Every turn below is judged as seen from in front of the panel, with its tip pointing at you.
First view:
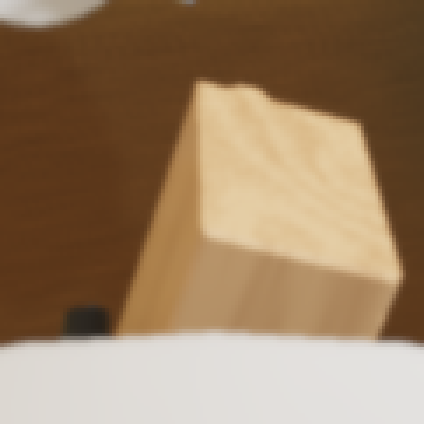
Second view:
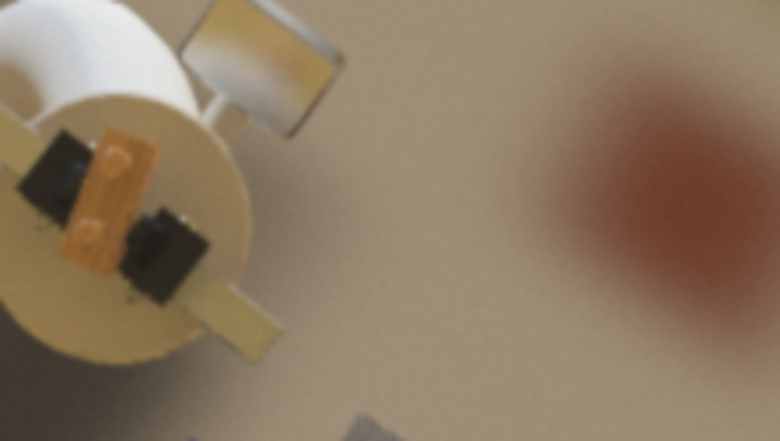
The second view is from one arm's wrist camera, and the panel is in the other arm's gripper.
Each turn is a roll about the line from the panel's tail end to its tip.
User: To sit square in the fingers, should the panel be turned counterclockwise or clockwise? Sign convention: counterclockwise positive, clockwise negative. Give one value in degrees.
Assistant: -17
